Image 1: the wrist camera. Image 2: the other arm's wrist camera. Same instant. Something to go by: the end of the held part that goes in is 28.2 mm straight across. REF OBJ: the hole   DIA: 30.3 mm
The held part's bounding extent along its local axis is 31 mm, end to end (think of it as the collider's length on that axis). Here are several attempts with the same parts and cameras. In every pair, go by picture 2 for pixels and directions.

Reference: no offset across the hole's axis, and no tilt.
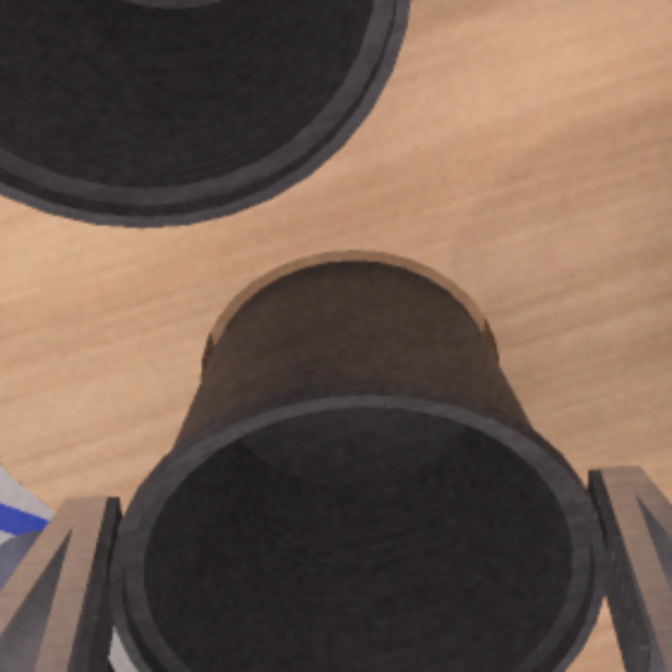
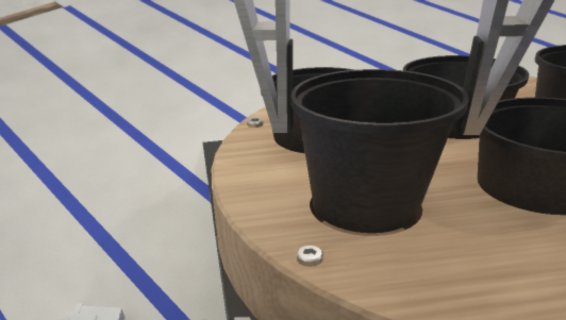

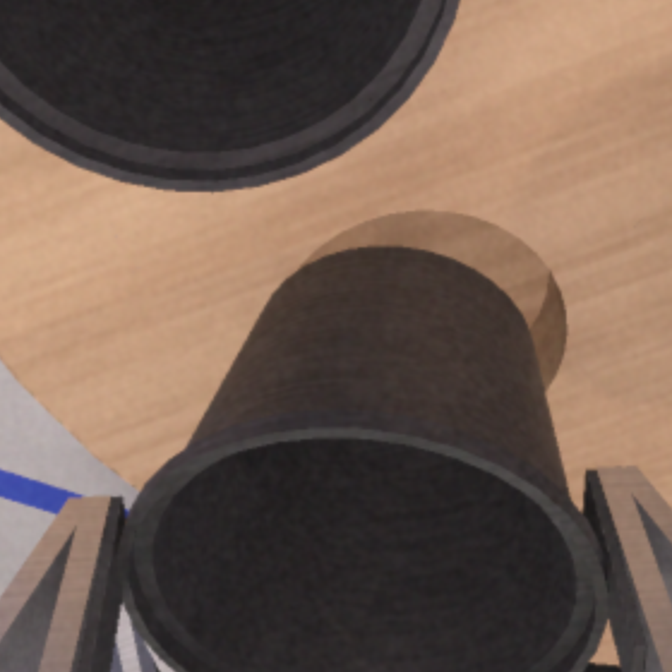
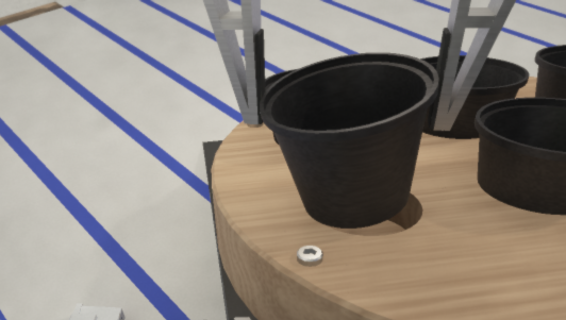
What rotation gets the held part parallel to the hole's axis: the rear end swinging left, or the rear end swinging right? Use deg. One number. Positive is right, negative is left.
+8
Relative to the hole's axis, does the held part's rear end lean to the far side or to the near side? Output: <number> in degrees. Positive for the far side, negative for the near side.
-7
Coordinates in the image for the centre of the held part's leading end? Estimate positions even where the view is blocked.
(355, 195)
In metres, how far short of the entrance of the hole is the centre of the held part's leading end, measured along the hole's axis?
0.0029 m

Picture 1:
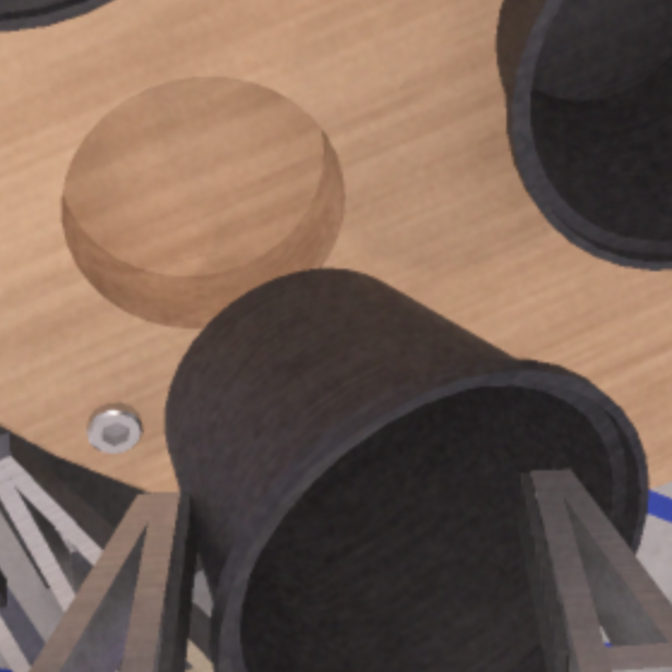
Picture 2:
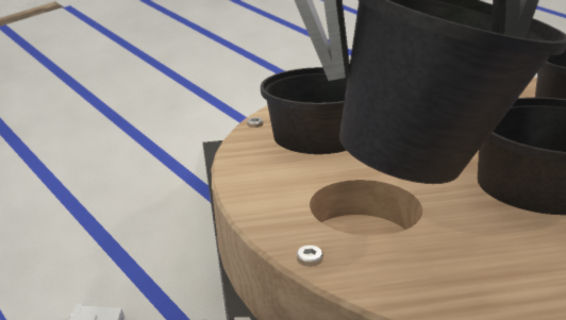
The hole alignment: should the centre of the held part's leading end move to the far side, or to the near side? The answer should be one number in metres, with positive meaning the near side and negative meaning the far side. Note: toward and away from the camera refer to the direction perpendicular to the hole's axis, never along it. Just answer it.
-0.0105
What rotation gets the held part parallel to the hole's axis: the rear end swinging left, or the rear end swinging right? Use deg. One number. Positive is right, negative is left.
-14
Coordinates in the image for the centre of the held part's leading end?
(399, 151)
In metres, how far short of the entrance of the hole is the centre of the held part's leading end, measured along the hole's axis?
0.0210 m

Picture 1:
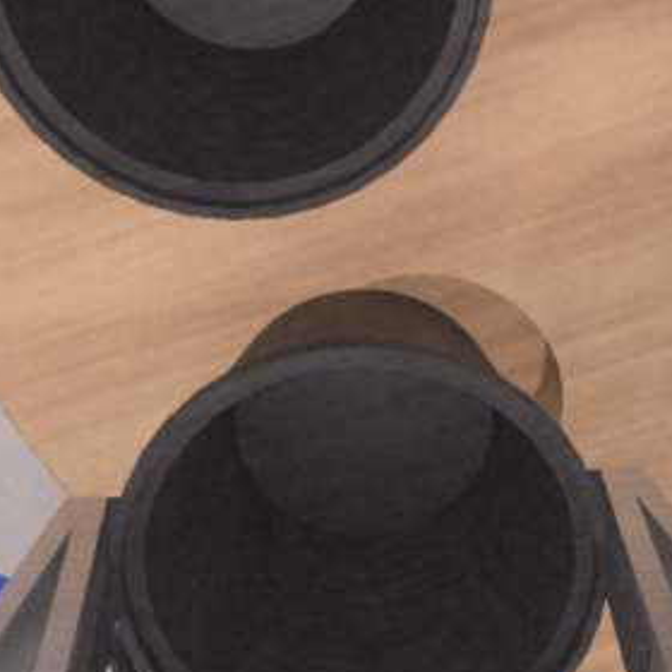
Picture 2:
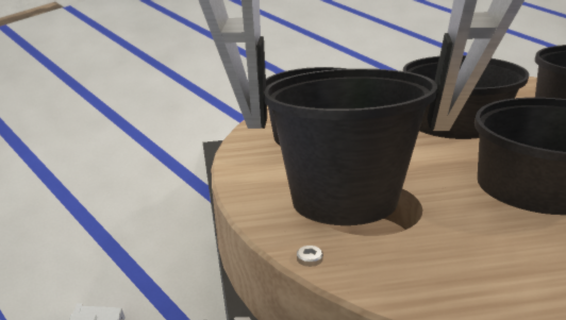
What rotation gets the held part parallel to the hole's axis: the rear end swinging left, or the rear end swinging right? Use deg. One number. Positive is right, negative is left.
+2
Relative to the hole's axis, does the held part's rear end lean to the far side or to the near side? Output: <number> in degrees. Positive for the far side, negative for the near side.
+4
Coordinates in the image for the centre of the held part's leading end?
(344, 201)
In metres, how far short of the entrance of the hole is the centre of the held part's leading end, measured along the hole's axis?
0.0012 m

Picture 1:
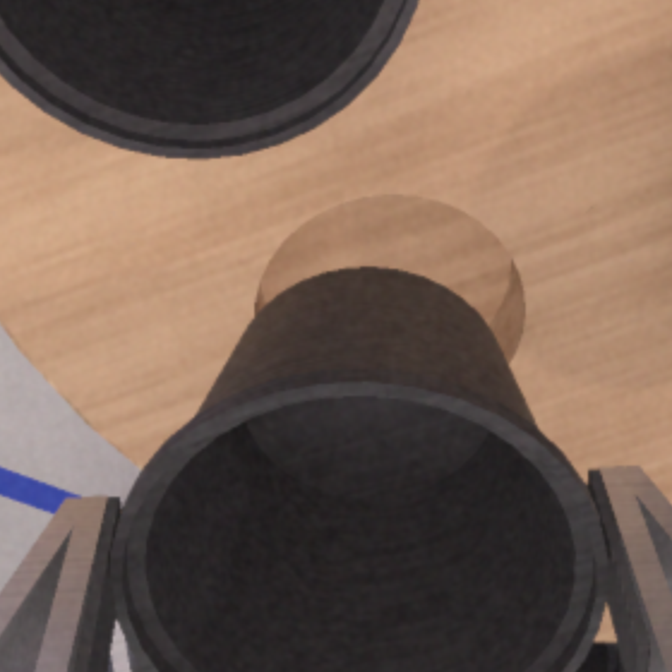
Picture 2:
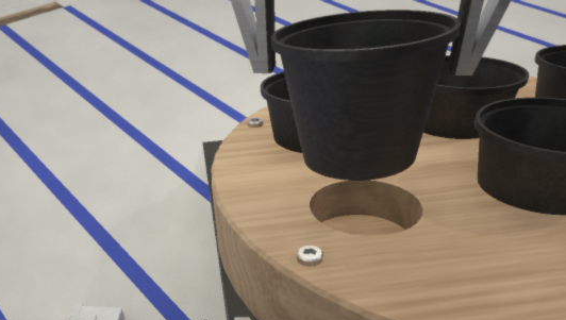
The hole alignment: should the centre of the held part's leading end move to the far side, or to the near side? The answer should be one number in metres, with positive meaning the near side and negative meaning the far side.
0.0000
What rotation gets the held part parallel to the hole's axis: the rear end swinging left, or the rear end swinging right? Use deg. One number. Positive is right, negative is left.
+3
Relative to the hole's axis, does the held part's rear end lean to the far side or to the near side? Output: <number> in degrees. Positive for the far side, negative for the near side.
0
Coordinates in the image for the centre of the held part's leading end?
(358, 155)
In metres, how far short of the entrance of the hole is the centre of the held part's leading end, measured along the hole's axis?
0.0146 m

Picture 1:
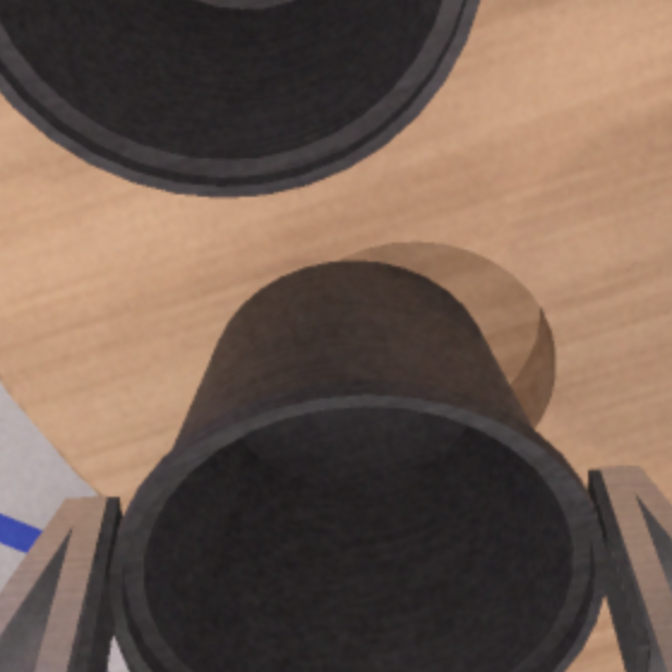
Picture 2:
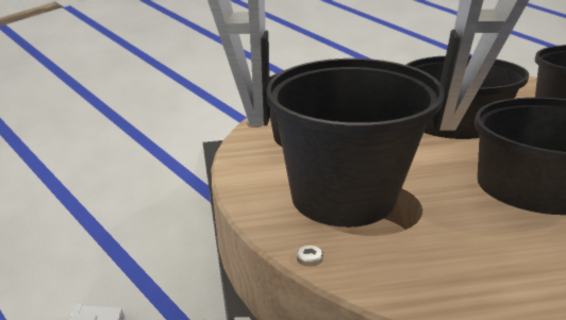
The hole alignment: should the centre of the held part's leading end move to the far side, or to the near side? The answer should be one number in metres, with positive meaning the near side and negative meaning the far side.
+0.0004
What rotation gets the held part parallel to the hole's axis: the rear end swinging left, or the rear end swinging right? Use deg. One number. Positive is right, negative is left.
-1
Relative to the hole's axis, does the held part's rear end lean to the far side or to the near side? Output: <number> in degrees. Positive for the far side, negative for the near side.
-4
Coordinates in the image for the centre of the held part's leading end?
(342, 196)
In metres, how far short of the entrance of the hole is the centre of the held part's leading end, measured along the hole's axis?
0.0021 m
